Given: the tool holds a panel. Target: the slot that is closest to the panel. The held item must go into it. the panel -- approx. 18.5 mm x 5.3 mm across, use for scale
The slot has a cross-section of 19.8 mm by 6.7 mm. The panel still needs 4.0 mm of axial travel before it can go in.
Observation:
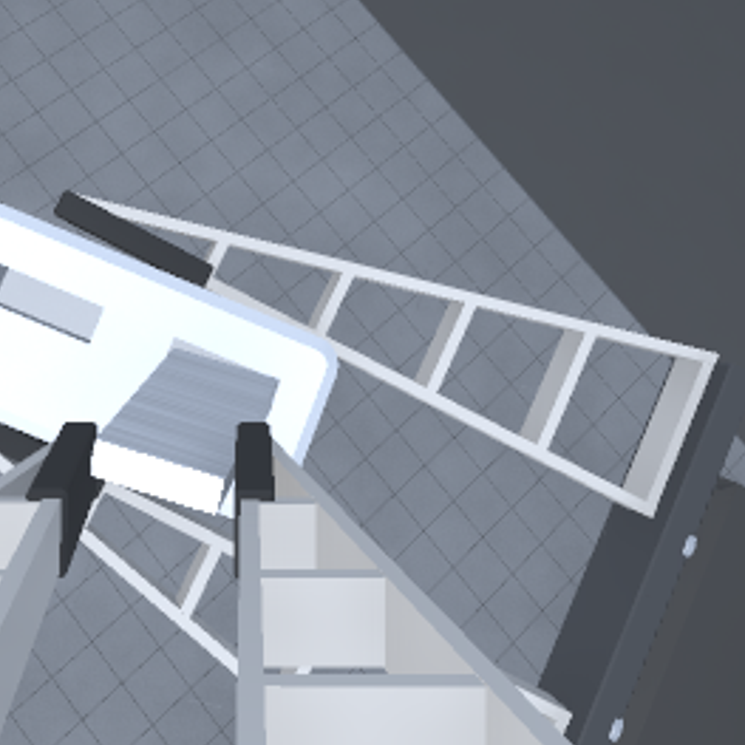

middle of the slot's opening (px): (219, 377)
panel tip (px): (222, 377)
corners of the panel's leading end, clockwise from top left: (174, 347), (279, 378), (271, 408), (167, 376)
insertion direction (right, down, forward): [-0.09, 0.18, 0.98]
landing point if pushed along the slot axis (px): (221, 376)
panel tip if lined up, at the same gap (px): (221, 378)

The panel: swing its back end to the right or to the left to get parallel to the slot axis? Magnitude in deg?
15° right

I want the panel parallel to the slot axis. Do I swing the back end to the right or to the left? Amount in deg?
15° right

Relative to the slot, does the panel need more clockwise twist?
Yes.

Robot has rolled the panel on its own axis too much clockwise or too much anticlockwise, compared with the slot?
anticlockwise

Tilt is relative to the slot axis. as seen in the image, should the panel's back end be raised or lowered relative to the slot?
it should be raised.

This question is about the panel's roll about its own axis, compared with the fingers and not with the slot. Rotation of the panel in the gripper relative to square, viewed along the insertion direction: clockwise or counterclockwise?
Clockwise

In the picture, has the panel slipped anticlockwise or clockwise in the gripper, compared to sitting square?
clockwise
